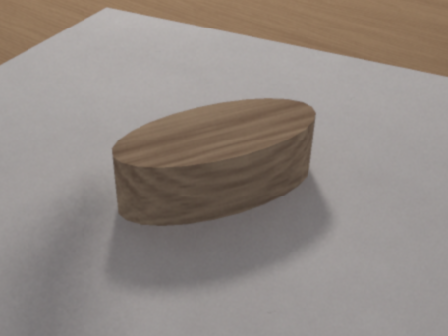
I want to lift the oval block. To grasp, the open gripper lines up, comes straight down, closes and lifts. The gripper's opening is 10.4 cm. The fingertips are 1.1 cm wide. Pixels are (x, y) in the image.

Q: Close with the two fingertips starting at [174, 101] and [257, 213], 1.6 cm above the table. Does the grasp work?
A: Yes.
